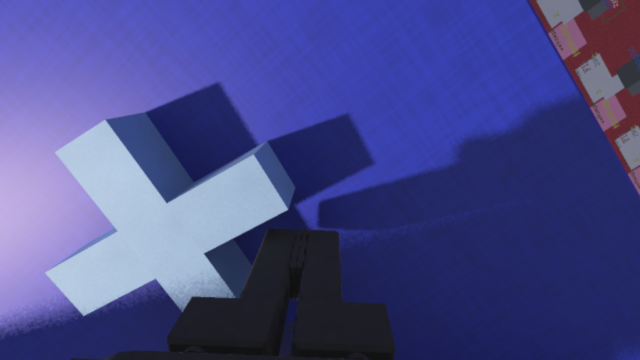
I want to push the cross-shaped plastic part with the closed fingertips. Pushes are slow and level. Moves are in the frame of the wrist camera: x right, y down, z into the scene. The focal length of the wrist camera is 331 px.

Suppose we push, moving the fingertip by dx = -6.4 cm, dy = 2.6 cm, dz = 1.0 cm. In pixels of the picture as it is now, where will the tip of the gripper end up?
[164, 296]

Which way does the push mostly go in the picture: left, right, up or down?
left

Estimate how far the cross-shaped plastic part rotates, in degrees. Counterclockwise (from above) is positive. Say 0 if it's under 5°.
-46

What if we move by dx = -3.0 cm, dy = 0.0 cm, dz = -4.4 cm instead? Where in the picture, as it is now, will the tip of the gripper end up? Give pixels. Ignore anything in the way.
[191, 271]

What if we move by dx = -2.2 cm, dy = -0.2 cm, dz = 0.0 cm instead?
[251, 237]
